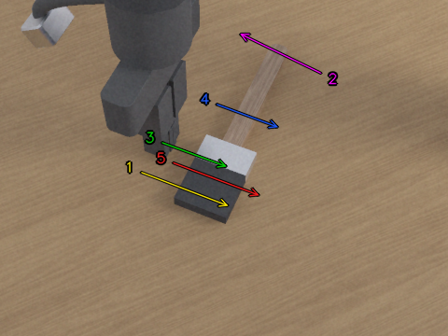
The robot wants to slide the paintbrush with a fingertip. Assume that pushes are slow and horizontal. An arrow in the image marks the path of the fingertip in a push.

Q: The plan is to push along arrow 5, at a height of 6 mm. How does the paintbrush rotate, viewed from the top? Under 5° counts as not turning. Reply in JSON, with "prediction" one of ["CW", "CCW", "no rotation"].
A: {"prediction": "CCW"}

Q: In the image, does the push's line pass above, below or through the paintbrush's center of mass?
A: Below it

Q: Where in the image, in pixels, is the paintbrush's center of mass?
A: (233, 143)

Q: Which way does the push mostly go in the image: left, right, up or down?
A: right

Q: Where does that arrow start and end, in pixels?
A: From (173, 162) to (257, 194)
